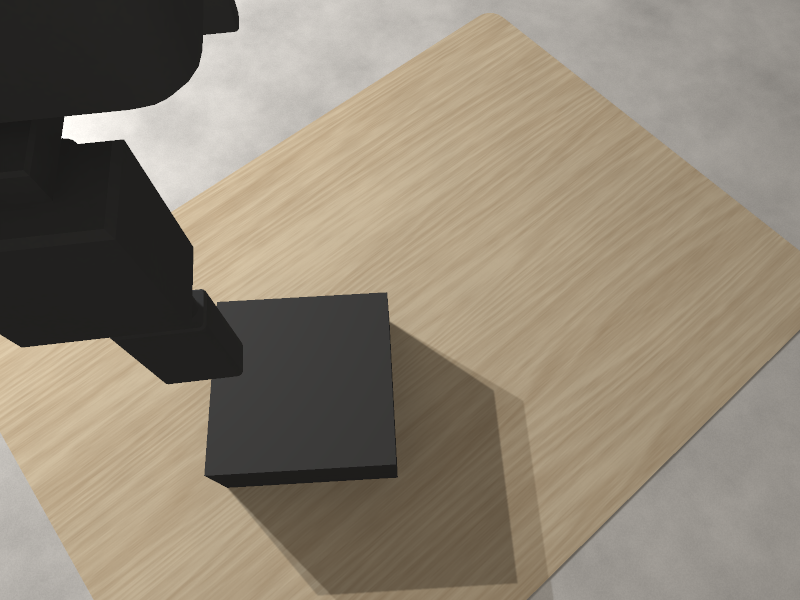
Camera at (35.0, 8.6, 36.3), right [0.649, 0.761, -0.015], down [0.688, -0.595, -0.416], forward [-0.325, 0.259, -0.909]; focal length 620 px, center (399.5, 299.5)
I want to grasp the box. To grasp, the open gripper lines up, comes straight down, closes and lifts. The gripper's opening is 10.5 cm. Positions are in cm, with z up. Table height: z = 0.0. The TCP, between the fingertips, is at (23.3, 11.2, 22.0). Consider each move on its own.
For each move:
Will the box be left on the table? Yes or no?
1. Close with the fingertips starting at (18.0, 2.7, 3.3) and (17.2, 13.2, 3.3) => Yes
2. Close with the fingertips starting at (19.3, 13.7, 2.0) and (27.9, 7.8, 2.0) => No
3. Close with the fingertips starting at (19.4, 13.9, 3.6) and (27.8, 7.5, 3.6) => No
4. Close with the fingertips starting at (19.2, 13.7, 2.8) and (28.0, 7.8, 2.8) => No
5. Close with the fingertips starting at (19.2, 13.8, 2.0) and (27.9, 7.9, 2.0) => No
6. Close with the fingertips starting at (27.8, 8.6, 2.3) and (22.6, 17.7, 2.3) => Yes
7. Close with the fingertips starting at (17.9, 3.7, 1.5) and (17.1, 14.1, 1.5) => Yes
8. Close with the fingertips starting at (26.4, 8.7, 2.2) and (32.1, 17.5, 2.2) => Yes
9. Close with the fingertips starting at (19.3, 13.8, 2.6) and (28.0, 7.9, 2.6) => No
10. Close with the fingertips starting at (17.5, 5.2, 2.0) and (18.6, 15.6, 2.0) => Yes
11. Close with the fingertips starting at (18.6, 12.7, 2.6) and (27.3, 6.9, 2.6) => No
